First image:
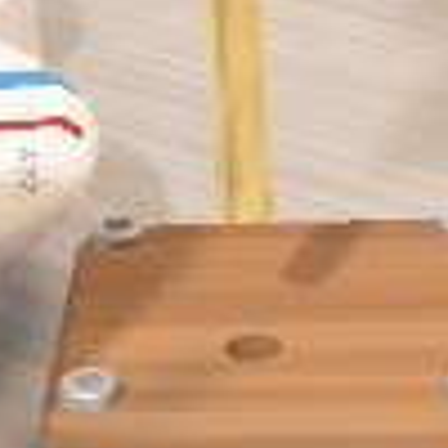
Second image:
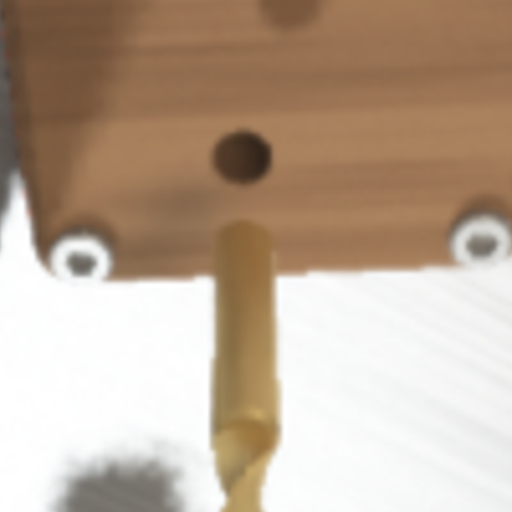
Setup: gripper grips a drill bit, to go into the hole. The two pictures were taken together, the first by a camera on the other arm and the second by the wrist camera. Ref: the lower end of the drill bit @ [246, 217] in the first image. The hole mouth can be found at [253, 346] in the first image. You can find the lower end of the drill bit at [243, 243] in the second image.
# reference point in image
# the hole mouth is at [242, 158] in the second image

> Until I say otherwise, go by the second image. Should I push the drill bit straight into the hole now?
Yes. It's lined up and straight, so guide it straight in.
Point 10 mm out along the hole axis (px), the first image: [249, 267]
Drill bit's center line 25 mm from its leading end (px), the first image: [233, 6]
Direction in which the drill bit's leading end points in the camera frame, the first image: [0.09, 0.92, 0.39]
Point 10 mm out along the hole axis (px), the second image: [243, 210]
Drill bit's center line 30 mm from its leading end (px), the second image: [246, 440]
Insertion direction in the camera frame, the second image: [-0.04, -0.55, 0.83]
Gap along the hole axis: 16 mm
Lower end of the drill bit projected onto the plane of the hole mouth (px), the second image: [242, 157]
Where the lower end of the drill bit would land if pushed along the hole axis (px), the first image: [253, 346]
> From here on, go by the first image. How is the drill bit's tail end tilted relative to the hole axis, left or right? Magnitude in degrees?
0°
